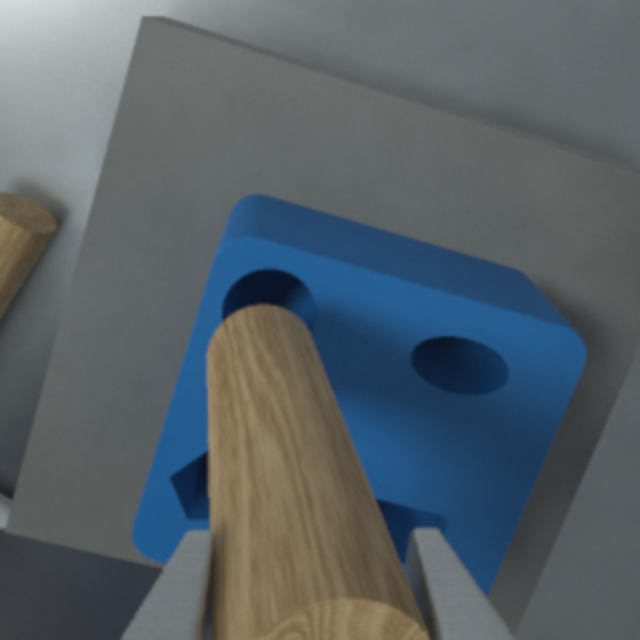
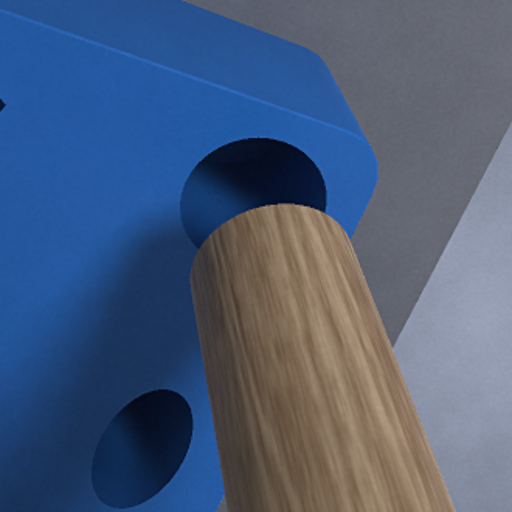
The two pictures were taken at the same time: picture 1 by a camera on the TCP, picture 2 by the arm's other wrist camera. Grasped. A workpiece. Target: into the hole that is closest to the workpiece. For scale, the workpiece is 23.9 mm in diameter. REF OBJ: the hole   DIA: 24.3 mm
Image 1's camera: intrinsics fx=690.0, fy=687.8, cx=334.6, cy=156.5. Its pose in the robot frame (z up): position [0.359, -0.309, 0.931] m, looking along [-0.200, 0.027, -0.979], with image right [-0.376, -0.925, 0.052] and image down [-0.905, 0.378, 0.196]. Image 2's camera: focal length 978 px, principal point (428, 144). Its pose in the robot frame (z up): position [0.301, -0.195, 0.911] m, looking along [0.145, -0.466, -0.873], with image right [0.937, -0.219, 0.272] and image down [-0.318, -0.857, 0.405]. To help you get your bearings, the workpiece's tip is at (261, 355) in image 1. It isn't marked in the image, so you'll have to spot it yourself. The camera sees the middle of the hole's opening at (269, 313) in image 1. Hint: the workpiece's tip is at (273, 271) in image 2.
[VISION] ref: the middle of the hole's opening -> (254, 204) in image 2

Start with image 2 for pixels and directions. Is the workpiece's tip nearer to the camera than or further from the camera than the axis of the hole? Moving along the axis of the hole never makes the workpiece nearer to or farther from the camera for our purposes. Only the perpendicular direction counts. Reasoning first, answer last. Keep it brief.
Image 2: tip at (273, 271), hole at (254, 204)
Image 1: tip at (261, 355), hole at (269, 313)
Let g be the gap along the axis, d the offset away from image 2's camera, and s the offset to the right in image 2
s ≈ 0.3 mm
In image 2 it looks 10.1 mm out along the axis: 0.47 g + 0.88 d = 10.1
In image 1 it looks 9.4 mm out along the axis: 0.41 g - 0.37 d - 0.84 s = 9.4
Solving: g = 22.9 mm, d = -0.7 mm
Answer: Nearer
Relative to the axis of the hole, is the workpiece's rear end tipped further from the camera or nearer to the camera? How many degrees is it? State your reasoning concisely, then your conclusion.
Tip at (273, 271)
30 mm back along its center line: (316, 426)
If it were straight, that would be at (307, 401)
The difference has a component of 28.7 px further from the camera
At about 6.49 px/mm, that's 28.7 / 6.49 = 4.4 mm
Its rear end leans asin(4.4 / 30) = 8° that way, so its tip points nearer to the camera
Answer: Further, 8°
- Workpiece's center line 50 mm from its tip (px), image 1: (288, 492)
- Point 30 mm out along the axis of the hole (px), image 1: (263, 371)
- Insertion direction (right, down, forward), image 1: [-0.05, -0.20, 0.98]
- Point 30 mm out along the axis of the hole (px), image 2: (280, 302)
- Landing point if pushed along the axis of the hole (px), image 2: (255, 199)
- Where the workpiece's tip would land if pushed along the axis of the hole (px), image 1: (265, 313)
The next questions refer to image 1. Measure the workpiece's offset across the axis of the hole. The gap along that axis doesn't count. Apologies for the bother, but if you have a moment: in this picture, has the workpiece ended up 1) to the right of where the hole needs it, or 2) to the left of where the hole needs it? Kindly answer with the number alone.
2
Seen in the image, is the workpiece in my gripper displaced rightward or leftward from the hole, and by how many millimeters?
Leftward, 0.9 mm
